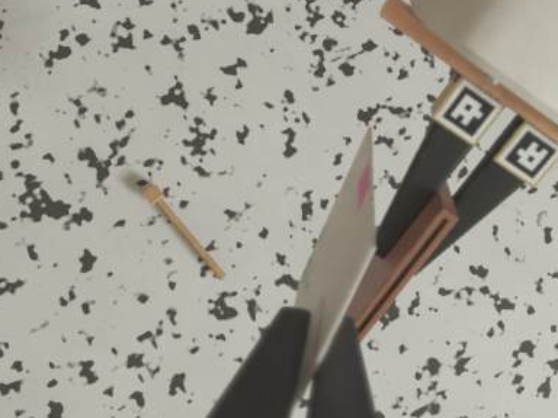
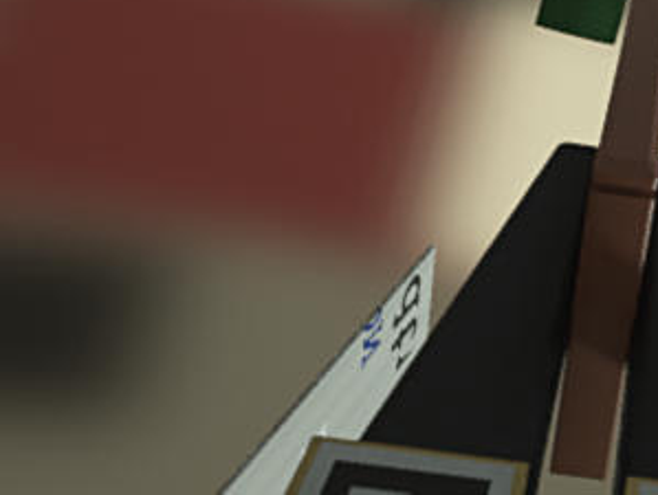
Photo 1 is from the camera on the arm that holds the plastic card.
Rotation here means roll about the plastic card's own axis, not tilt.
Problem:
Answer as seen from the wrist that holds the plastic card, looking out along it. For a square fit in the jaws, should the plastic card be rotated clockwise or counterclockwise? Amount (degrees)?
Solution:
Counterclockwise, 13°
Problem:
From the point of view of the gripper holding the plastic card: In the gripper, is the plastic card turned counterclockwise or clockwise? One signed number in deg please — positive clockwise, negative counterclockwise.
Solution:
13
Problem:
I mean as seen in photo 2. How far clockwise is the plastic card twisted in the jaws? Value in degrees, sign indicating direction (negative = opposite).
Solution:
-13
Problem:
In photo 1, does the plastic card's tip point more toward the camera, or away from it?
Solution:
Away
